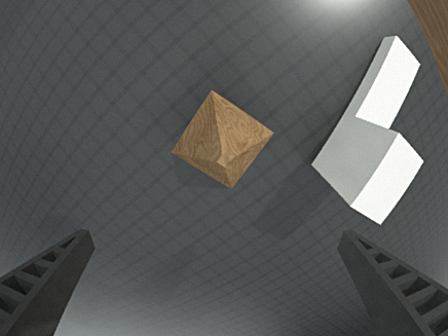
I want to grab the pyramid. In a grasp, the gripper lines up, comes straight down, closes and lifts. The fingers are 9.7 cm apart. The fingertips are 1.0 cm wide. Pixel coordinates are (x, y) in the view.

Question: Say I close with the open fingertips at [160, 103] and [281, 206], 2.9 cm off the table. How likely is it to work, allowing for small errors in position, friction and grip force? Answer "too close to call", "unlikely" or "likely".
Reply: too close to call
